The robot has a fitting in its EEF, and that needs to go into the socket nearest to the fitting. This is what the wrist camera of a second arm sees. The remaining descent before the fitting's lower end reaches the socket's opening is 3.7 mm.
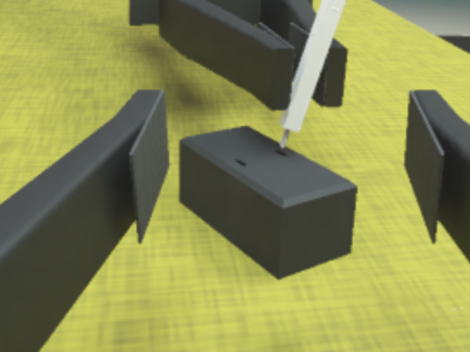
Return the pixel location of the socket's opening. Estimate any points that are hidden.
(281, 153)
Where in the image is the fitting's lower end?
(281, 146)
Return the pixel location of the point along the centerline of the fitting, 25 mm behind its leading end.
(304, 83)
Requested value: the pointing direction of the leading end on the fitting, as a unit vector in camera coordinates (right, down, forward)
[-0.33, 0.93, 0.15]
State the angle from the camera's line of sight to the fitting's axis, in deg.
79
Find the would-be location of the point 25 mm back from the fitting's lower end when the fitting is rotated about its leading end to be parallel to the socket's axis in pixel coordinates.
(285, 82)
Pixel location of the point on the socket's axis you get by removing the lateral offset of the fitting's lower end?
(281, 144)
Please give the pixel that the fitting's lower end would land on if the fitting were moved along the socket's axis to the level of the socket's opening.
(281, 155)
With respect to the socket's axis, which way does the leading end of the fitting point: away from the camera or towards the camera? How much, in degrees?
10° towards
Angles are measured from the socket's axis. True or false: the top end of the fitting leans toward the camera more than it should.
False
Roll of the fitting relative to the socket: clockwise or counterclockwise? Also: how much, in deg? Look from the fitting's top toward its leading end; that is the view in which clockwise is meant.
Can't tell exactly from this view: probably between 71° clockwise and 19° clockwise. A closer look or another angle would help.
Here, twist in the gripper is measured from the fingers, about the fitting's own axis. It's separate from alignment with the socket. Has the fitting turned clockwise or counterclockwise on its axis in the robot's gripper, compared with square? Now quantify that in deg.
Unclear from this view: somewhere between 33° clockwise and 19° counterclockwise. I'd look again from closer, or from another side.
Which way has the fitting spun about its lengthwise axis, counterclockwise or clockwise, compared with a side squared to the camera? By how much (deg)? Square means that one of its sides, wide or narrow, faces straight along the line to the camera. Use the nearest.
Unclear from this view: probably between 9° counterclockwise and 61° counterclockwise. A closer look or another angle would help.
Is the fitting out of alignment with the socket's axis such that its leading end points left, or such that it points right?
Left
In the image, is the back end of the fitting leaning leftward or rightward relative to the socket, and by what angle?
Rightward, 16°
